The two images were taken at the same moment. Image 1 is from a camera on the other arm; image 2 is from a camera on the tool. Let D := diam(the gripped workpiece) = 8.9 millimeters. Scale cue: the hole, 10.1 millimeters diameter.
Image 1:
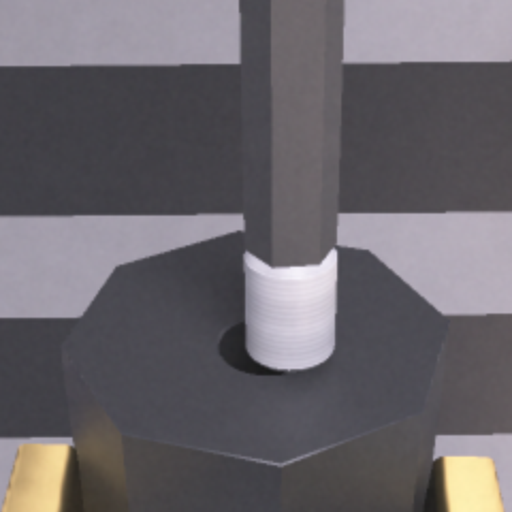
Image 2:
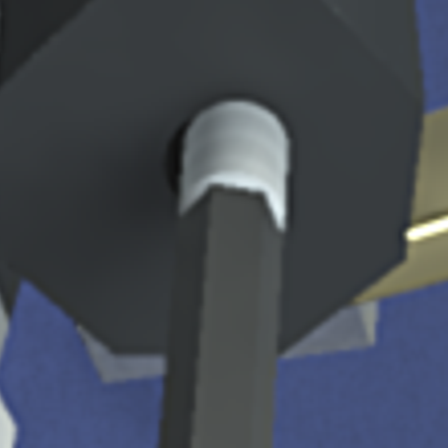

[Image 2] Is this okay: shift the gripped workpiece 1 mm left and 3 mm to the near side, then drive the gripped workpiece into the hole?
Not yet. That move goes the wrong way. Swing the gripped workpiece's tail end 3 deg right, pivoting on its leading end. Move the gripped workpiece 1 mm left and 3 mm to the far side. Then guide it straight in.
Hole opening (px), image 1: (267, 343)
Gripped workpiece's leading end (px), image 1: (290, 352)
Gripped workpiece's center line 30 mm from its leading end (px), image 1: (291, 66)
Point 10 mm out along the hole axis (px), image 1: (268, 261)
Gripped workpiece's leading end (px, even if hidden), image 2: (236, 141)
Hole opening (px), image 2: (221, 166)
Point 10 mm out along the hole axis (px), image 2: (221, 232)
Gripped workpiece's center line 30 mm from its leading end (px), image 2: (221, 360)
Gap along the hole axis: 0 mm
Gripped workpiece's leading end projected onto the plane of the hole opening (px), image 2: (236, 139)
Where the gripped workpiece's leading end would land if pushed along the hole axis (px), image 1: (290, 354)
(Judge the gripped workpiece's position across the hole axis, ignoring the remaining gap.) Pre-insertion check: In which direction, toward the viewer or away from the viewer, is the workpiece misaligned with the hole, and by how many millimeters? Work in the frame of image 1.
Toward the viewer, 2 mm
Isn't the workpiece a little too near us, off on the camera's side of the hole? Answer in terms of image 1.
Yes
